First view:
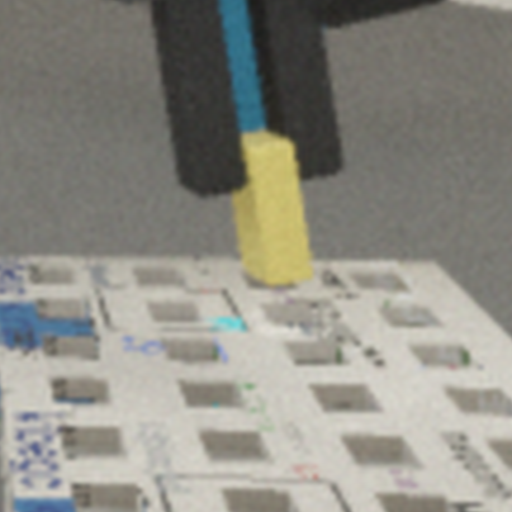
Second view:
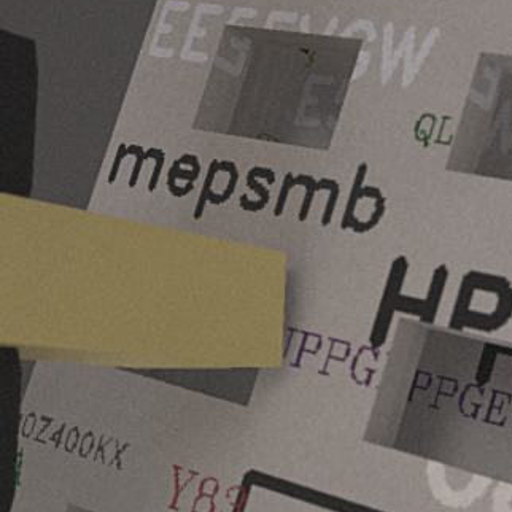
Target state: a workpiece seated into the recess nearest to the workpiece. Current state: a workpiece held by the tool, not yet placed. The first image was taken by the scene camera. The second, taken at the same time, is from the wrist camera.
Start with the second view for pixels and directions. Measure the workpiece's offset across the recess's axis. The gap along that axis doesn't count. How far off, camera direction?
3.7 mm too close to the camera.

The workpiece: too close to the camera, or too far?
Too close

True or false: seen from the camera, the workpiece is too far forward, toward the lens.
True

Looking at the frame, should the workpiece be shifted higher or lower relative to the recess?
Lower

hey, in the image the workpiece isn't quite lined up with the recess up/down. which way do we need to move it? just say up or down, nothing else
down

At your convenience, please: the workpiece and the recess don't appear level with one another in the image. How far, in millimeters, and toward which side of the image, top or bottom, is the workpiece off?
Toward the top, 2.1 mm

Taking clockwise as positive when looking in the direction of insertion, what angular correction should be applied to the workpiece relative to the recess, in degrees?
12°

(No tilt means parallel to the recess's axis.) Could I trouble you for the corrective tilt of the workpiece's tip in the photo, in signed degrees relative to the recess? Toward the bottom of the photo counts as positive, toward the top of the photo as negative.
+8°

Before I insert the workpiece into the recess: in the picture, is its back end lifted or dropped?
Dropped
